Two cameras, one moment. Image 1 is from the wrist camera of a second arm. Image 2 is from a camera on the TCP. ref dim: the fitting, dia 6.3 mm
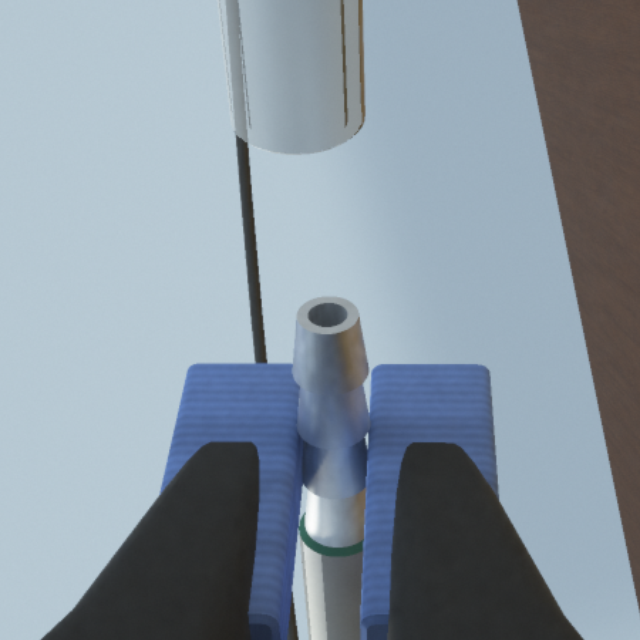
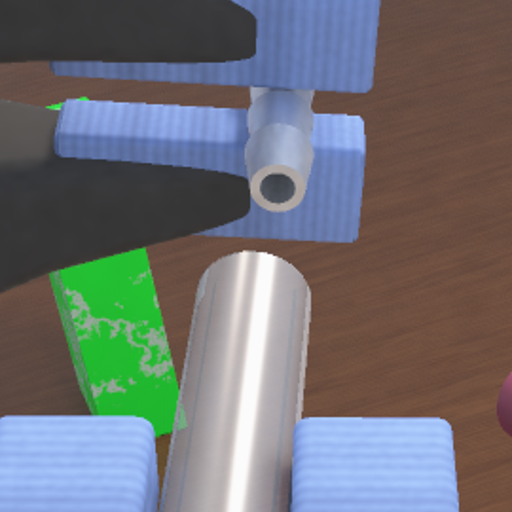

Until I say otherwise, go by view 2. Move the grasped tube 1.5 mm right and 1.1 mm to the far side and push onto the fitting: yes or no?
No. Tilt the grasped tube's tail end 2.5° right, pivoting on its leading end. Then make that move, and slide it straight on.
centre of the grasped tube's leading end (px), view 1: [298, 120]
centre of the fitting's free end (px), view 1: [327, 314]
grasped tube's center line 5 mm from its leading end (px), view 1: [293, 52]
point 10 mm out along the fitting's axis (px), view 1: [321, 205]
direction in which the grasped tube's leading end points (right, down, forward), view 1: [0.00, 0.71, 0.70]
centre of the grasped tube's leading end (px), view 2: [254, 296]
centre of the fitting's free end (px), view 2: [277, 188]
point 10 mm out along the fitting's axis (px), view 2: [274, 253]
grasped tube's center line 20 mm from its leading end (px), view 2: [232, 466]
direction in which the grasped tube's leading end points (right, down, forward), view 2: [0.04, -0.68, 0.73]
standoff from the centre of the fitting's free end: 17.6 mm
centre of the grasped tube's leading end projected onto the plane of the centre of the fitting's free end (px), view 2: [261, 176]
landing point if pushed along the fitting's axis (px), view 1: [312, 326]
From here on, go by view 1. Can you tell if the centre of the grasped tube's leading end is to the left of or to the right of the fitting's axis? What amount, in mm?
left, 1.3 mm
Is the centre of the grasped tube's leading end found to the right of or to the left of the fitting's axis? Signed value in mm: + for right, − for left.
-1.3
